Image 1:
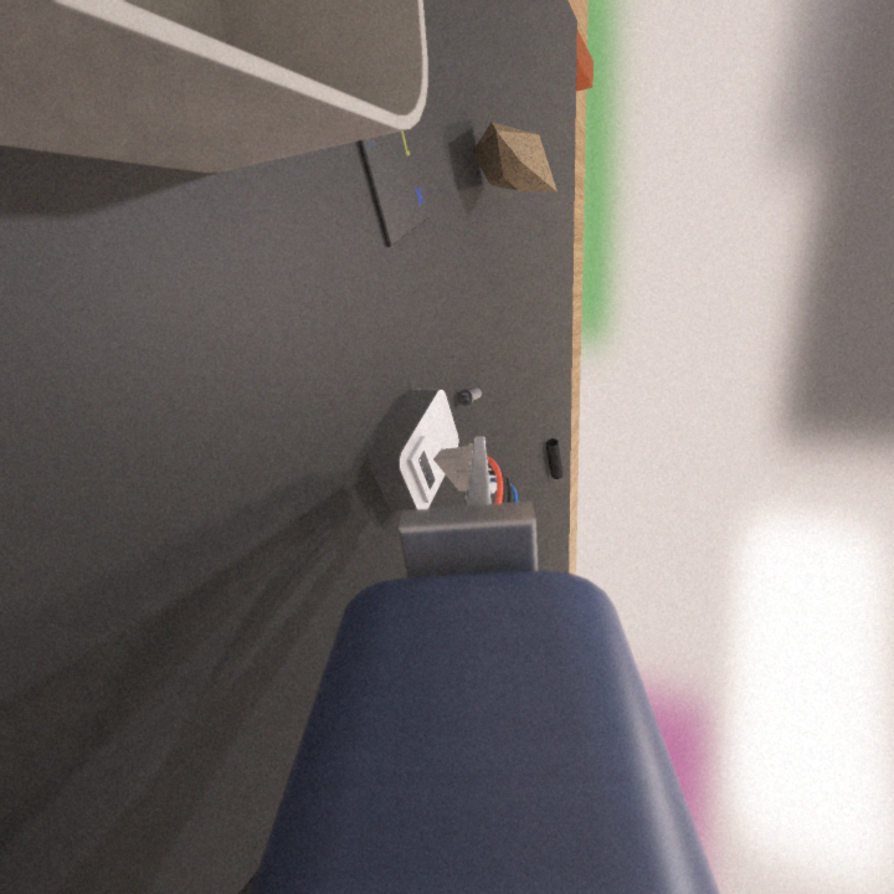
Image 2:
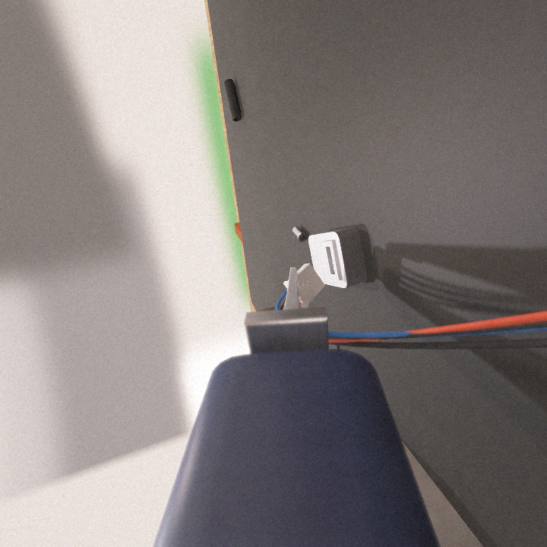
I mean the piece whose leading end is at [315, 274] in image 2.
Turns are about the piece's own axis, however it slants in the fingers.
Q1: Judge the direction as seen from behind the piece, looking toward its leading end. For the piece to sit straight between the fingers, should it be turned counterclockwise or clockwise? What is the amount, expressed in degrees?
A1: clockwise, 22.4 degrees
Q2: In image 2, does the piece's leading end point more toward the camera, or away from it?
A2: away
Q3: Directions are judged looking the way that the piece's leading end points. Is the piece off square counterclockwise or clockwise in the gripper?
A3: counterclockwise
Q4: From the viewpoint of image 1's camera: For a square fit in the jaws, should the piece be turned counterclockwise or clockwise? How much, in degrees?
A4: clockwise, 22.4 degrees
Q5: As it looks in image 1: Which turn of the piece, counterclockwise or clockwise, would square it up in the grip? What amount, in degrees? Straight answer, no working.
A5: clockwise, 22.4 degrees
